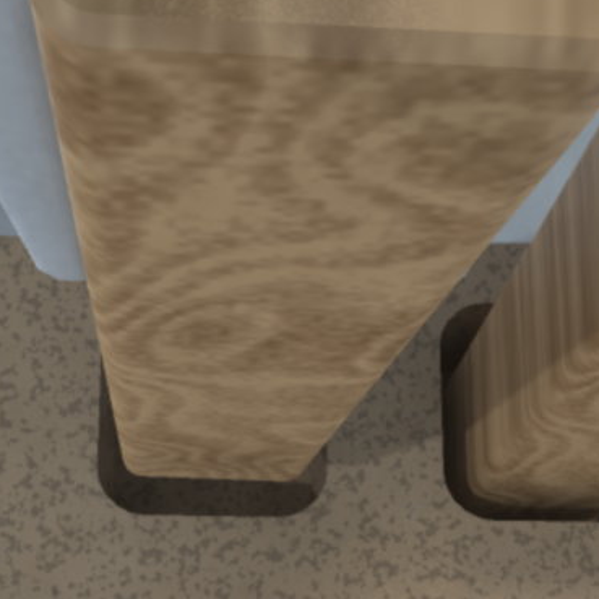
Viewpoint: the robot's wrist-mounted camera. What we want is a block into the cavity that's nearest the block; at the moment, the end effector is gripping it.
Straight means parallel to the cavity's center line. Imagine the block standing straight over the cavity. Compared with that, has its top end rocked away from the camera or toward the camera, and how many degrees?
Toward the camera, 7 degrees.
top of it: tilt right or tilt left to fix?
left
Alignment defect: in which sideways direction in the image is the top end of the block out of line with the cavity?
Right
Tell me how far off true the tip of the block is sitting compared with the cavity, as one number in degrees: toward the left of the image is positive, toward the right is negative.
2°
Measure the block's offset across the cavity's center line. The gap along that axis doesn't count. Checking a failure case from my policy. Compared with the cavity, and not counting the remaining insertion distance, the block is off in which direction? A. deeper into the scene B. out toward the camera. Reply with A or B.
B
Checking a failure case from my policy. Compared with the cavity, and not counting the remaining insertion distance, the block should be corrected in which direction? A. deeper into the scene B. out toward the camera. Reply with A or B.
A
